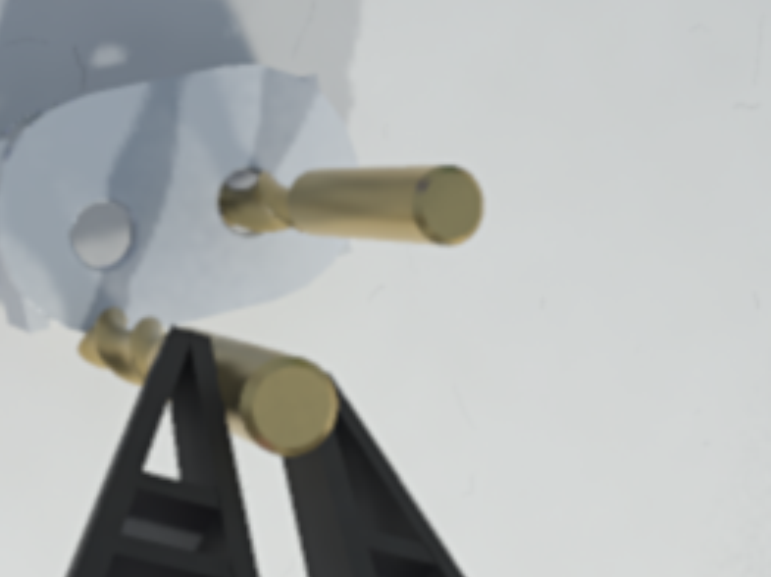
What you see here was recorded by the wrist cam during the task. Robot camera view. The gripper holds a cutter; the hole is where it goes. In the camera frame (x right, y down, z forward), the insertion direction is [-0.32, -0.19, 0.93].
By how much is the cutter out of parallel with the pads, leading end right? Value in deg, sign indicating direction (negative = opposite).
3
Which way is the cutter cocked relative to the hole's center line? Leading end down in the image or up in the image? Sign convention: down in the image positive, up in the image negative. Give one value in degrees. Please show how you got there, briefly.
Leading end at (102, 335)
50 mm back along its center line: (195, 370)
If it were straight, that would be at (220, 377)
The difference has a component of 8.2 px up in the image
At about 9.57 px/mm, that's 8.2 / 9.57 = 0.9 mm
Its back end leans asin(0.9 / 50) = 1° that way, so its leading end points down in the image
So: 1
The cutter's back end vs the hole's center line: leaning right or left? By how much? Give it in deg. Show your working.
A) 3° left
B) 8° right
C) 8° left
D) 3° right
Leading end at (102, 335)
50 mm back along its center line: (195, 370)
If it were straight, that would be at (220, 377)
The difference has a component of 24.2 px left
At about 9.17 px/mm, that's 24.2 / 9.17 = 2.6 mm
Its back end leans asin(2.6 / 50) = 3° that way, so its leading end points right
So: A
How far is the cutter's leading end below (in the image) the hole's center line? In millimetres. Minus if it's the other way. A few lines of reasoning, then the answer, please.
Leading end at (102, 335), hole at (105, 235)
Gap along the axis ≈ 2.0 mm
Pushed straight in, it lands at (99, 334)
Its miss has a component of 98.7 px down in the image
Scale that way ≈ 7.27 px/mm
Offset = 98.7 / 7.27 = 13.6 mm
So: 13.6
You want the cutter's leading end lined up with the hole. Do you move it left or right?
Right
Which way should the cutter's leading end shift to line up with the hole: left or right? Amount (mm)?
Right, 1.0 mm
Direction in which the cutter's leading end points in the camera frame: [-0.27, -0.18, 0.95]
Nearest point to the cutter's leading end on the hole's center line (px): (109, 235)
